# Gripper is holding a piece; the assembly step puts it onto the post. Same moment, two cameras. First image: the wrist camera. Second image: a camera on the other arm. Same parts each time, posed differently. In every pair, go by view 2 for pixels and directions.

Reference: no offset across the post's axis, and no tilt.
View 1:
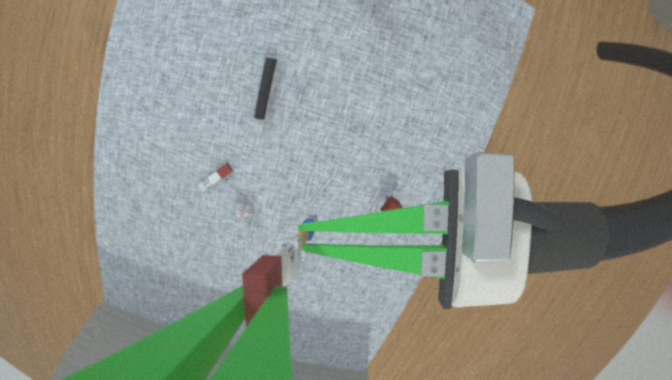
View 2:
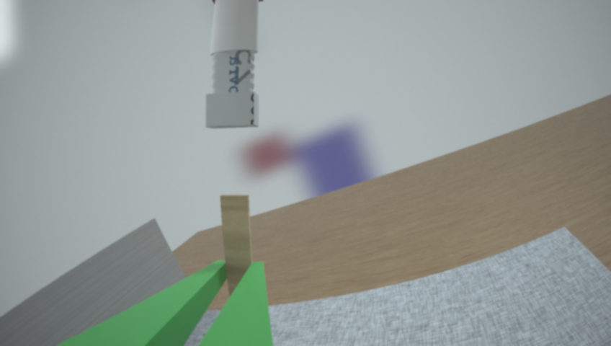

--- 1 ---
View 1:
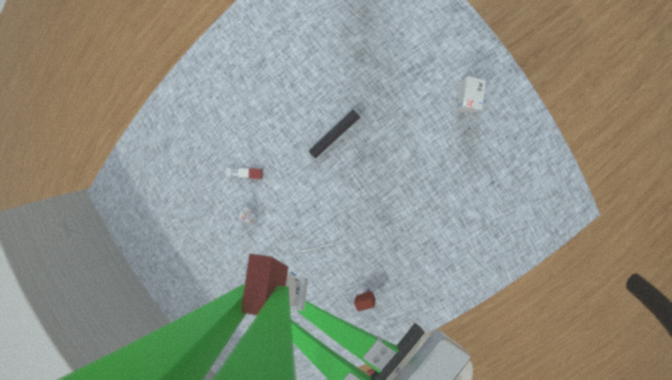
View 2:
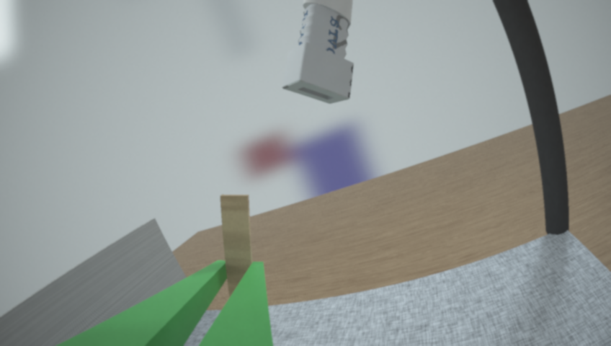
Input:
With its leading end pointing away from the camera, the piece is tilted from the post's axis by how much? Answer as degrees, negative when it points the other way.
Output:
-7

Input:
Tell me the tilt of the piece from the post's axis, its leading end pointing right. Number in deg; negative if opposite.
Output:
-10

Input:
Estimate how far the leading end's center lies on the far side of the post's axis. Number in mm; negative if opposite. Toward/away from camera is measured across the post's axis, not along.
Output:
-20.9
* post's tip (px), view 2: (234, 195)
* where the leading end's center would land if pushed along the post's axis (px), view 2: (316, 206)

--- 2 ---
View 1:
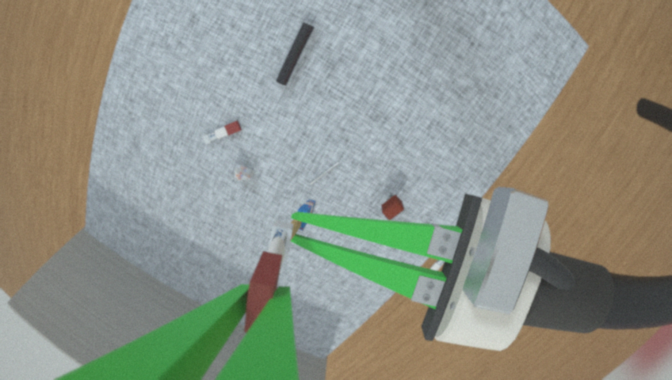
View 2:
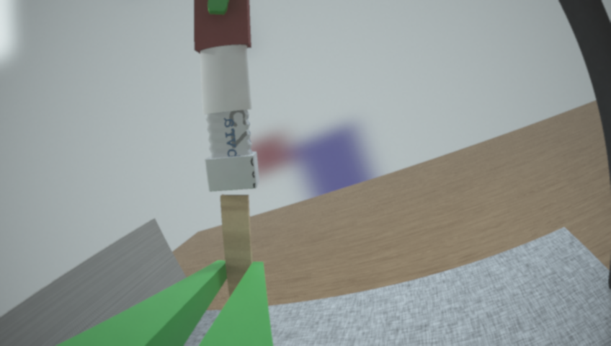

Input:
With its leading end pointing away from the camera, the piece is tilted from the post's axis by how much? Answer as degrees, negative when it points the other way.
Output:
5

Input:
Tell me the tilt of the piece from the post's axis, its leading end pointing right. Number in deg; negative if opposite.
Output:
5

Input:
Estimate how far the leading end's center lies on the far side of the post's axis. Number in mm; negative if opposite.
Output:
2.1
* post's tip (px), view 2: (234, 195)
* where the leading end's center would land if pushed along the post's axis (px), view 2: (235, 194)

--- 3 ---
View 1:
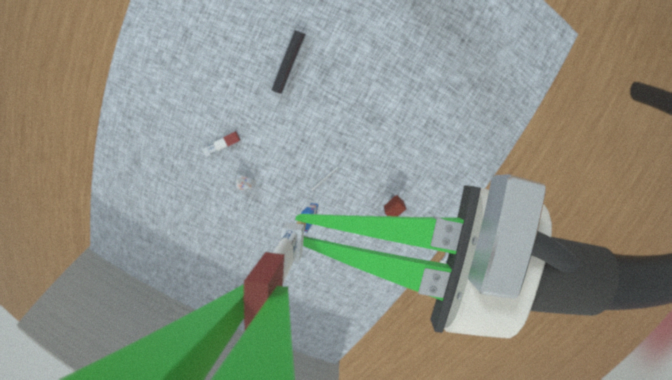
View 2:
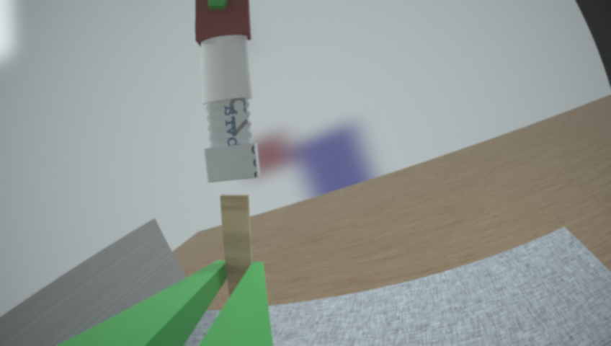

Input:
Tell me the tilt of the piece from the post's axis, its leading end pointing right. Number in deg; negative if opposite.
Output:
5

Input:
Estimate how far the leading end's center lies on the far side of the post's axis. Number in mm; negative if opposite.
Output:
-2.2
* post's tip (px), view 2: (234, 195)
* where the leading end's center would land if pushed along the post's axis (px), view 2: (235, 196)

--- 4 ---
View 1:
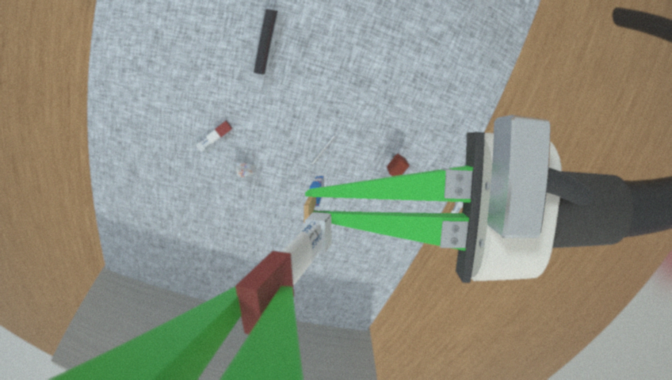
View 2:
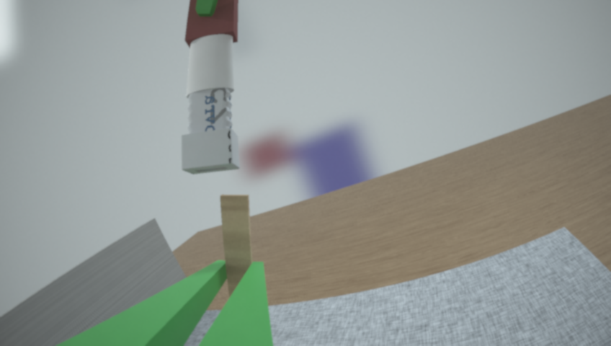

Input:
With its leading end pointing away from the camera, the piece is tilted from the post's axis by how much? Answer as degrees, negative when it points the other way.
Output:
-15

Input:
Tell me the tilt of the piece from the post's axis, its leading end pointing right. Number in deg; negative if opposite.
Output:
1

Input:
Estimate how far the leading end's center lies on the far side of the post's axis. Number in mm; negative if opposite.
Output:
-7.3
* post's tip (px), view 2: (234, 195)
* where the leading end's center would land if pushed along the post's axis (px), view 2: (212, 200)
